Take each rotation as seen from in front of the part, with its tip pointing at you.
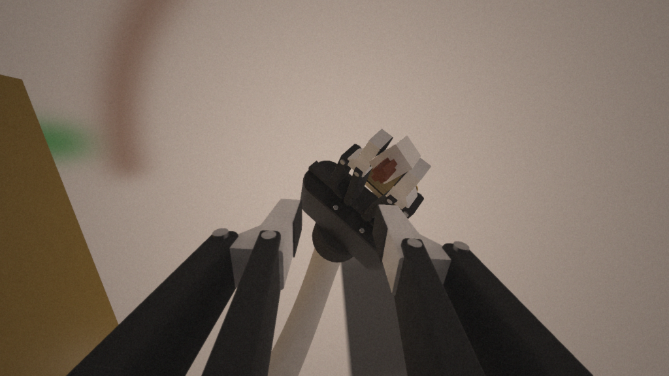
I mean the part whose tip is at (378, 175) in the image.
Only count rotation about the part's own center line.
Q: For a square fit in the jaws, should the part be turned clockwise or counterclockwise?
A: Counterclockwise
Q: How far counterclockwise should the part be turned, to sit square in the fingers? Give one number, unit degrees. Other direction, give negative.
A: 19
